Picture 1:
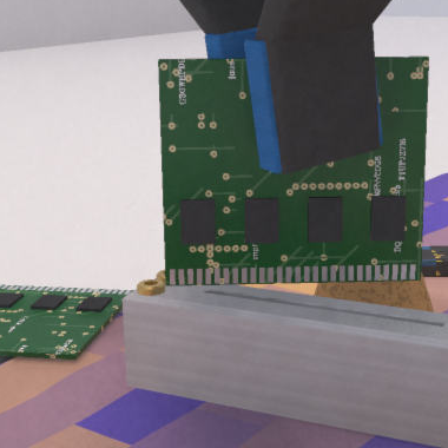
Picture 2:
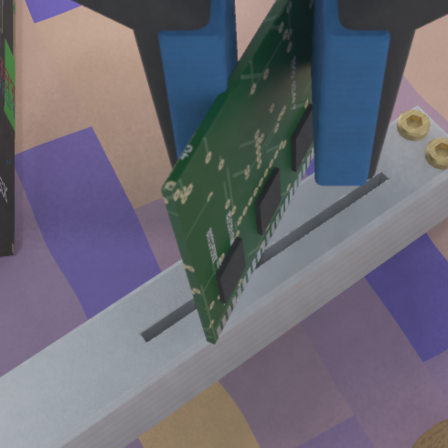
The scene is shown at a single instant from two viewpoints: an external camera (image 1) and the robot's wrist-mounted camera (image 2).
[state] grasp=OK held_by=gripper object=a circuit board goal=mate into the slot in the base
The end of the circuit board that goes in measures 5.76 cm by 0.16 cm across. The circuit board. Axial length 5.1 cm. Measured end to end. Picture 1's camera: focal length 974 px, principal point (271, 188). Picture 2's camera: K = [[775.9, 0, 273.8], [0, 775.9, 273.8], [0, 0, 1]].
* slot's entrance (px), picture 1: (318, 306)
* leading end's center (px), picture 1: (293, 282)
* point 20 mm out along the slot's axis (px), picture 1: (317, 222)
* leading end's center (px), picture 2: (280, 212)
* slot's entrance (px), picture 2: (270, 252)
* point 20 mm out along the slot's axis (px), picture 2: (270, 198)
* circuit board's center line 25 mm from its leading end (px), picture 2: (276, 133)
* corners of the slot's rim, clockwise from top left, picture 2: (141, 332), (380, 171), (387, 179), (147, 341)
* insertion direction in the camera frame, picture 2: [0.00, 0.43, 0.90]
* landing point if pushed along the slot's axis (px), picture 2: (279, 228)
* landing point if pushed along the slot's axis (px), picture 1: (294, 308)
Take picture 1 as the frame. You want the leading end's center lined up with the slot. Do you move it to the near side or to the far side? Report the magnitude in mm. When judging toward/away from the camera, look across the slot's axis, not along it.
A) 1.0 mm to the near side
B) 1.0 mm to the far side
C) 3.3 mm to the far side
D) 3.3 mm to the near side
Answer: B
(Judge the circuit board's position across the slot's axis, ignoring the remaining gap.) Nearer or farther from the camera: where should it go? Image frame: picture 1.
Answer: farther
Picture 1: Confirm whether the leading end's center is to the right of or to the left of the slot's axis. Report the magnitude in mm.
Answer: 5.5 mm left
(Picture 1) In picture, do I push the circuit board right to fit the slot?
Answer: Yes
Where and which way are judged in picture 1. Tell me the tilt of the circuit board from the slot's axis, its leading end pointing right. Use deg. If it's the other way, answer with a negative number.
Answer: -1
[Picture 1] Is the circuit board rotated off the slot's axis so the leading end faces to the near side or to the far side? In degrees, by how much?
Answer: 2° to the far side
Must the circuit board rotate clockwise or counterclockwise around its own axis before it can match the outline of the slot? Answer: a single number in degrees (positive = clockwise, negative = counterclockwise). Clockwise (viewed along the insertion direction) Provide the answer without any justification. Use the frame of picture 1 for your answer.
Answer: 28
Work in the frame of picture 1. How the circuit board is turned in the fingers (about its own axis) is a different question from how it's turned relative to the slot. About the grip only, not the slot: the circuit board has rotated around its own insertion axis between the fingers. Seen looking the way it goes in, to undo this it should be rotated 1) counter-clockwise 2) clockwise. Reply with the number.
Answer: 1
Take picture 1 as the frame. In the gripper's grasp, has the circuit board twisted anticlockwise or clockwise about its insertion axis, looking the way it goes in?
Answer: Clockwise
